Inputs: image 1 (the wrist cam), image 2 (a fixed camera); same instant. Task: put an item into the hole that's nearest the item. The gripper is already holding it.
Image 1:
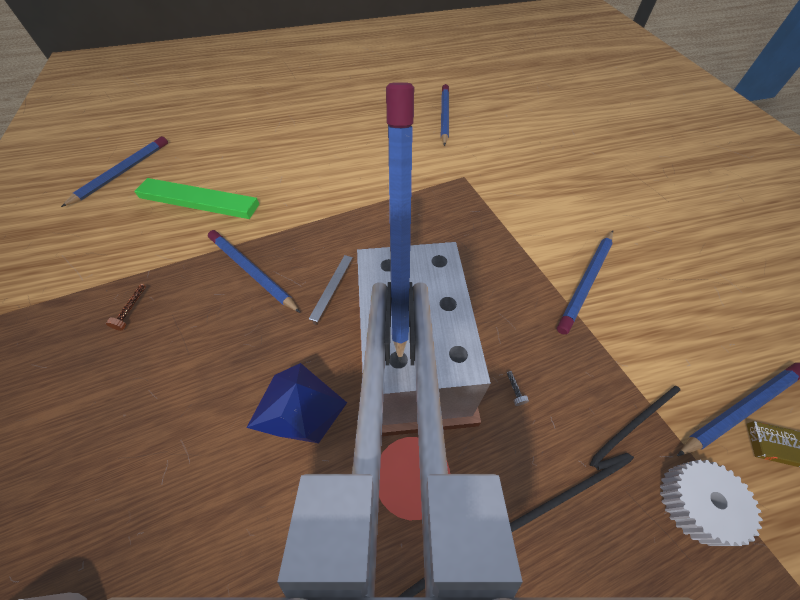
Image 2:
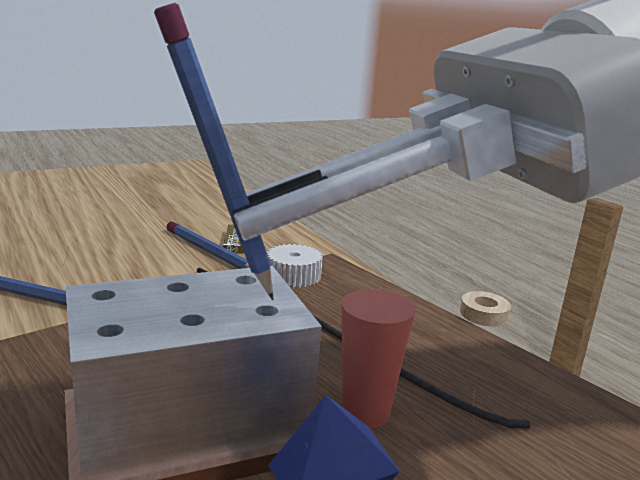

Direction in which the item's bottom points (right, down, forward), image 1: [0.00, 0.81, 0.59]
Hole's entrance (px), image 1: x=398, y=359
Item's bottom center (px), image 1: x=400, y=360
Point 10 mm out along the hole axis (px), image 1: x=398, y=351
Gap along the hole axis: 4.6 mm
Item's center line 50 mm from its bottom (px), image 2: x=235, y=197
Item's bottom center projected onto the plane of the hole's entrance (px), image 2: x=272, y=309
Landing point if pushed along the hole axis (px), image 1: x=400, y=364
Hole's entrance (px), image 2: x=266, y=310
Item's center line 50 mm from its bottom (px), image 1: x=400, y=280
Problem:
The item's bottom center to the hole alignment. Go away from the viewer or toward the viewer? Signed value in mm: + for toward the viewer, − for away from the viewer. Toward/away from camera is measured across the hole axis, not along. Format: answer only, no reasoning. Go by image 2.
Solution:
1.6
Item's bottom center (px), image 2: x=272, y=299
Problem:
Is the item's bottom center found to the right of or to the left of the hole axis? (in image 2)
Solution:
Right
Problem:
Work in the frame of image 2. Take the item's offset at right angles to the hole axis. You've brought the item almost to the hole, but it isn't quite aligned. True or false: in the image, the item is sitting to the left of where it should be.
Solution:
False
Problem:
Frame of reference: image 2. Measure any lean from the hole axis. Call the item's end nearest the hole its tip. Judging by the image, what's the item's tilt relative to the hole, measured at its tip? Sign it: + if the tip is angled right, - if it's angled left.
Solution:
20°
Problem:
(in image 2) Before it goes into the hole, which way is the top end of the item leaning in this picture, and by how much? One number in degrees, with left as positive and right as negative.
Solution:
20°
